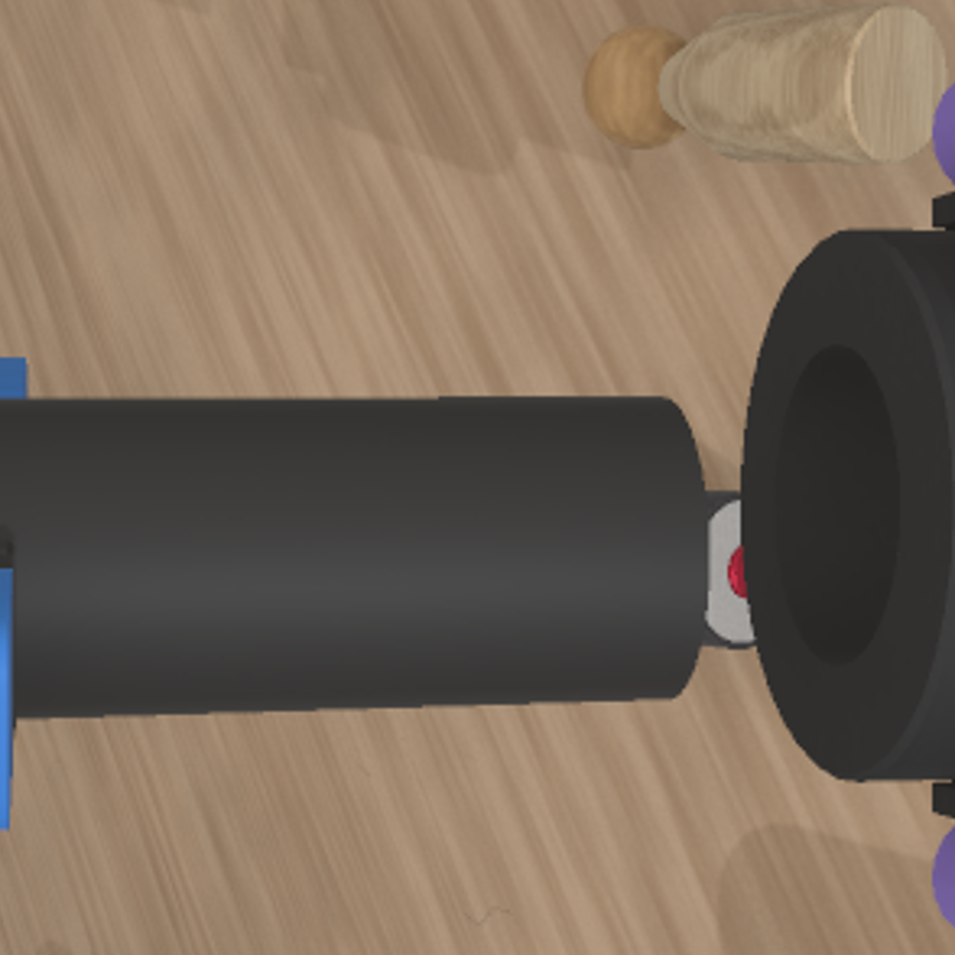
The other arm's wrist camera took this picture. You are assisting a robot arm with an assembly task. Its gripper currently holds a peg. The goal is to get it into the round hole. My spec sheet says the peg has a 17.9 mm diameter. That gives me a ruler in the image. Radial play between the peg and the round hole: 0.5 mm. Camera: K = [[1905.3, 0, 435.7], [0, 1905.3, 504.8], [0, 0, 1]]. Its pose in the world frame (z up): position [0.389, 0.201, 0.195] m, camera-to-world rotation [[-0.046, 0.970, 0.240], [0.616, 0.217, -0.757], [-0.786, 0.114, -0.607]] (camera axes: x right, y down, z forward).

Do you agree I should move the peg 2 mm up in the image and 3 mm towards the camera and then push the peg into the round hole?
Yes. It's already straight, so go ahead.
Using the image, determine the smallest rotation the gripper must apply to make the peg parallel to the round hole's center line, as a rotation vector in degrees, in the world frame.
[-1, -1, 0]
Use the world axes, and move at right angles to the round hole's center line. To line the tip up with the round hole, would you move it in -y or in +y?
+y
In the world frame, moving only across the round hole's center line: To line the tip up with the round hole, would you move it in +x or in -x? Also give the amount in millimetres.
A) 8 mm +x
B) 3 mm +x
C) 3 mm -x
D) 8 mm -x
C
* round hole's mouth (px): (832, 505)
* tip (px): (662, 548)
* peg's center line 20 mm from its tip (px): (325, 553)
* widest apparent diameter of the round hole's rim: 321 px
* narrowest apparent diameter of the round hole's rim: 125 px
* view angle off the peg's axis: 73.2 degrees
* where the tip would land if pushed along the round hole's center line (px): (814, 547)
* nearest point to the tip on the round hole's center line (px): (676, 505)
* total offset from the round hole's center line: 4 mm
